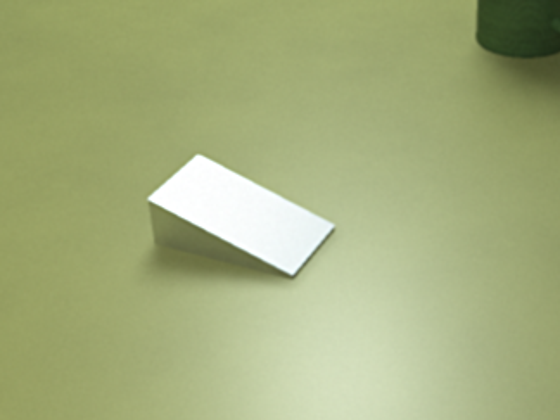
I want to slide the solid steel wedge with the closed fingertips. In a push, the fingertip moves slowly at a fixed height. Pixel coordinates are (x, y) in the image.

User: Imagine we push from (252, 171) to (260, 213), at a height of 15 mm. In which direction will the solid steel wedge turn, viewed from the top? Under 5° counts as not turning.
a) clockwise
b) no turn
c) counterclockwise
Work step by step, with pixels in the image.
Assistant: In the image, it goes mostly down.
The center of mass is at (225, 217). Projected to the push's height, it's at (224, 208).
The push's line passes right of the center of mass.
Pushing down, right of the center of mass, turns it clockwise.
Answer: a
